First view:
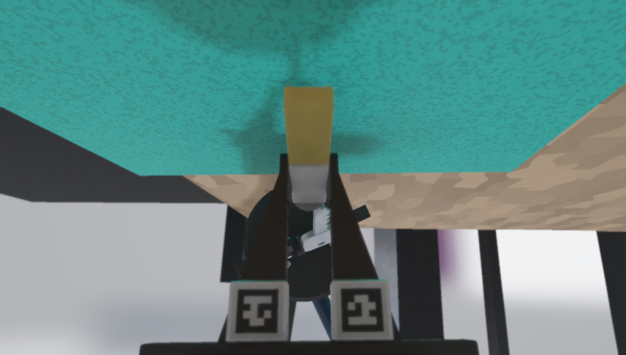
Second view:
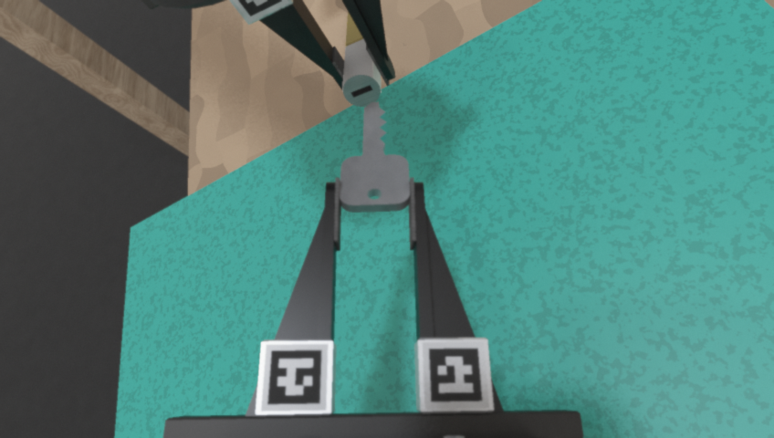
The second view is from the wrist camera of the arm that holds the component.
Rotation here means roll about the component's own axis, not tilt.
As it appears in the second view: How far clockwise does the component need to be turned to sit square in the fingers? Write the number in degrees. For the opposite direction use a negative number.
3
